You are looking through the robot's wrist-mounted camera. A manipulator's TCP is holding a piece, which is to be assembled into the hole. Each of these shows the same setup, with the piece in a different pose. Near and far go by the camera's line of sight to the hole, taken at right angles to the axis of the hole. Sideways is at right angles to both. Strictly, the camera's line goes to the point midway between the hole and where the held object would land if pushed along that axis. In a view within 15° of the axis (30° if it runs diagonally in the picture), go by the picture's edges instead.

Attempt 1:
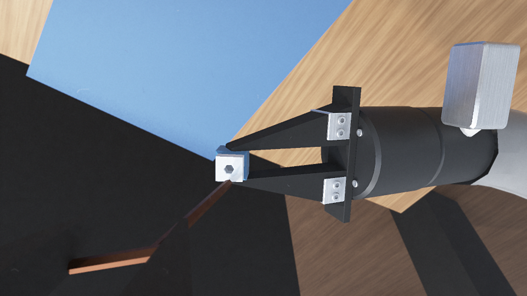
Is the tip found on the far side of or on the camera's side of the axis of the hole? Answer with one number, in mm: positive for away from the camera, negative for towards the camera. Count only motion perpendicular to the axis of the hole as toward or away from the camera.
6.4
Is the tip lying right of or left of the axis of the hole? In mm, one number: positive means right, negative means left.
3.3
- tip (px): (228,183)

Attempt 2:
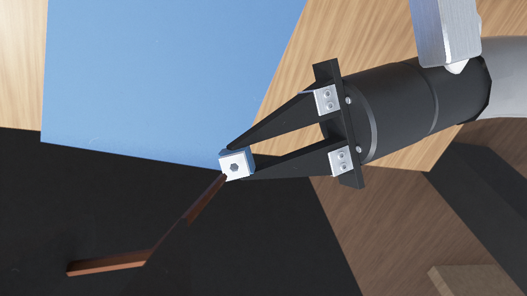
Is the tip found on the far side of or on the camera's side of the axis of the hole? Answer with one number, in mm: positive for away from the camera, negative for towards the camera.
3.5
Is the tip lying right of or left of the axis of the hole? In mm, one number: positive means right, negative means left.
-2.6
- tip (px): (223,176)

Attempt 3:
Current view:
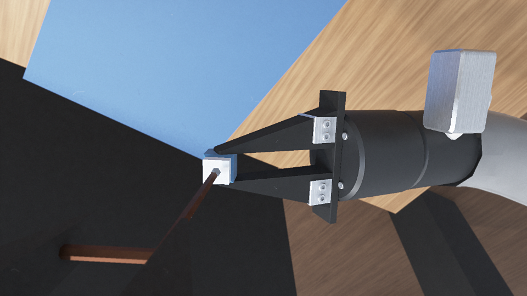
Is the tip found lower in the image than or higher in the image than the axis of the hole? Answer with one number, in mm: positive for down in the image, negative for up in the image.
0.0
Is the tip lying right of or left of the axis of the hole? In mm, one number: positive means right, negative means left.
0.0
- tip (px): (213,175)

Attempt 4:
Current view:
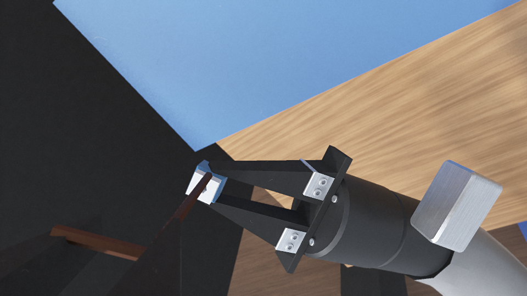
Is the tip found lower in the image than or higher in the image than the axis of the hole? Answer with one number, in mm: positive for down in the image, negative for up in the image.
-8.3
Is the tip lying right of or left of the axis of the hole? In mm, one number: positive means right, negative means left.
4.5
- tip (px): (208,175)

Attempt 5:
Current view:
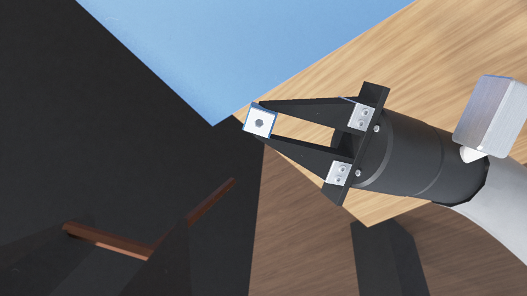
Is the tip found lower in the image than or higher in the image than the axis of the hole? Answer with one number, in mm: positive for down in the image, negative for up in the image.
28.6
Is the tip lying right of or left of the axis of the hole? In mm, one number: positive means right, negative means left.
-13.3
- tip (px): (232,181)

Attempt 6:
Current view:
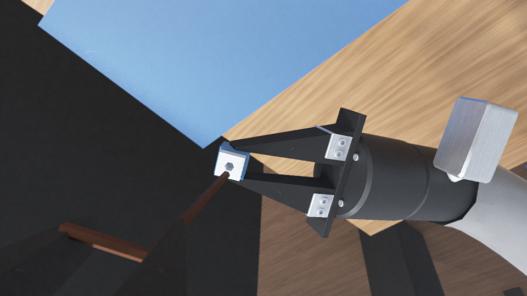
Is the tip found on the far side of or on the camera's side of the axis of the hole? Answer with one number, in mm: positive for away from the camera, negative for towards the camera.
1.6
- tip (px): (226,174)

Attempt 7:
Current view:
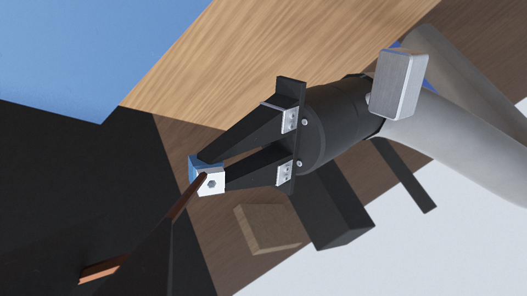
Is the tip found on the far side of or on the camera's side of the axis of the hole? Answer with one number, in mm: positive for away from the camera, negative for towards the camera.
-8.7
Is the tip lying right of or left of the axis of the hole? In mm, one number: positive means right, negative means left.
-1.9
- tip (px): (203,175)

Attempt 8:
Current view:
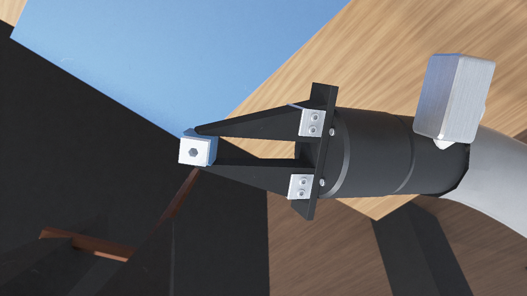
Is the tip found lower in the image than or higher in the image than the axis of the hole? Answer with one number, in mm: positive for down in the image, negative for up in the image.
10.6
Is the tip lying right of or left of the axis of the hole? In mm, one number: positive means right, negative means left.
1.2
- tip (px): (196,171)
